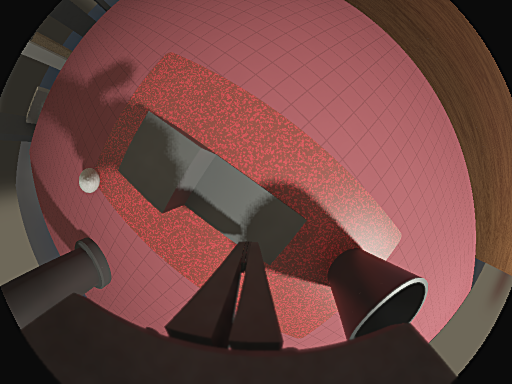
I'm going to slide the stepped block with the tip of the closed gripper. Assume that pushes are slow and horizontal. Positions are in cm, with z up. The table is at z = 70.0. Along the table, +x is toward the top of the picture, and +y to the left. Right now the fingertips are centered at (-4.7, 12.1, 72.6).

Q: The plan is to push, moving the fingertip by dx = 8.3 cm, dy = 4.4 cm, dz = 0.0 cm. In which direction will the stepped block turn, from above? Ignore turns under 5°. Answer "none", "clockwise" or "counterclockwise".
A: counterclockwise

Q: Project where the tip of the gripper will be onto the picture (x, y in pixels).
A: (195, 146)

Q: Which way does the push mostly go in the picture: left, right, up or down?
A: up

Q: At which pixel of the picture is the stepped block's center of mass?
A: (190, 176)

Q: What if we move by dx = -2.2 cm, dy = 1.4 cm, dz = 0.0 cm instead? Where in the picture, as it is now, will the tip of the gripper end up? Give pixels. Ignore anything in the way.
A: (233, 266)

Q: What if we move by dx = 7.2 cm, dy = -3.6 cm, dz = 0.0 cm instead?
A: (294, 158)

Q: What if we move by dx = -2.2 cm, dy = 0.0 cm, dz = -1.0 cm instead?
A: (249, 262)

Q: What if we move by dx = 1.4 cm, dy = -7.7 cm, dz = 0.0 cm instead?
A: (337, 227)
